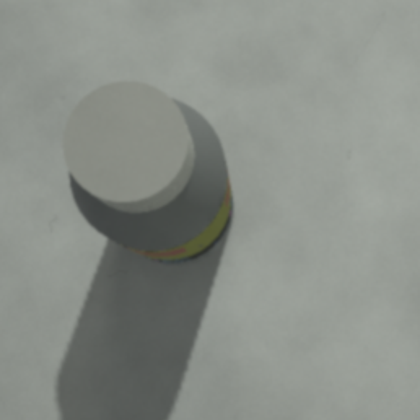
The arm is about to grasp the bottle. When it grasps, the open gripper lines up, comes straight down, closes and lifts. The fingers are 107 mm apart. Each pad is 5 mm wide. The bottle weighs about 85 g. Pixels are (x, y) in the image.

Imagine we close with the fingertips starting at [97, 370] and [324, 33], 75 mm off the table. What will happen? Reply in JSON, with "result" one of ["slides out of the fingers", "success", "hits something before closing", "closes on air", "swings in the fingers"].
{"result": "slides out of the fingers"}
